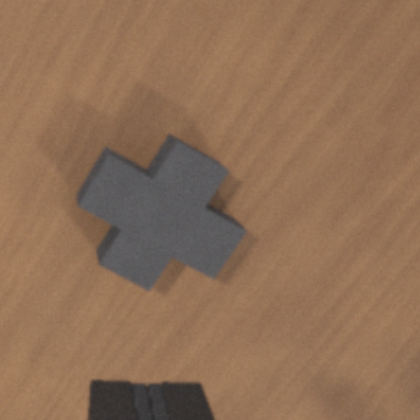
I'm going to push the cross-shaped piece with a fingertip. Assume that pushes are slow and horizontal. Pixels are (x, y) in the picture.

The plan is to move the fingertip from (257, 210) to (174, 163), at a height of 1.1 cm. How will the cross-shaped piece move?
It slides, and turns counterclockwise by about 35° (seen from above).

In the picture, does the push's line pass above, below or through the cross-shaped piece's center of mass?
Above it

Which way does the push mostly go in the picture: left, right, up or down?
left
